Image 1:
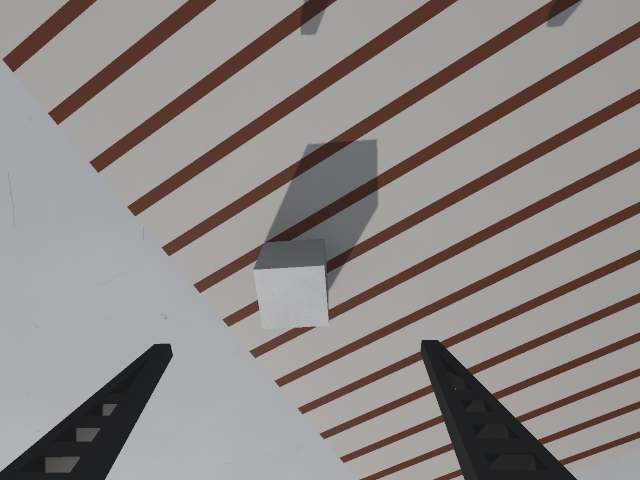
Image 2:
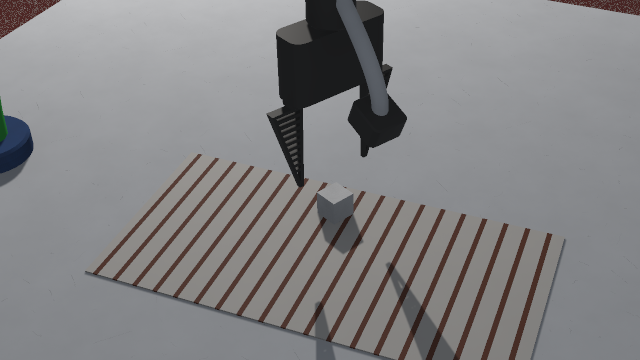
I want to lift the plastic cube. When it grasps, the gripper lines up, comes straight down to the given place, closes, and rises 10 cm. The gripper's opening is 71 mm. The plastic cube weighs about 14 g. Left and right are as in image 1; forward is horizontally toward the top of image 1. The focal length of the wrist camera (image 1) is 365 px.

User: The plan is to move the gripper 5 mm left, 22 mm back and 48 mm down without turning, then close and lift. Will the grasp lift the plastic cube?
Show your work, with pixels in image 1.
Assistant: Open fingertips: [211, 317] and [376, 314]
Their height above the table: 6 mm
Way in: clear.
Between the pads: nothing. They close 5 mm to the side of it.
Answer: No.
